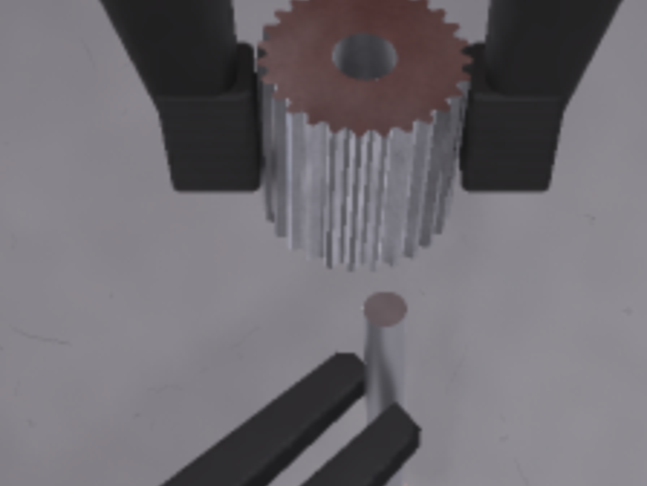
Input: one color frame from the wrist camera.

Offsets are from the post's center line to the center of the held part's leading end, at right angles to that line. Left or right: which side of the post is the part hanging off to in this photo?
left
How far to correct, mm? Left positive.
-3.3 mm
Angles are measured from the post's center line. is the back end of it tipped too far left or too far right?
right
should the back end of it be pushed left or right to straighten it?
left
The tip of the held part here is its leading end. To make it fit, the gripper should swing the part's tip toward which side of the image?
Right
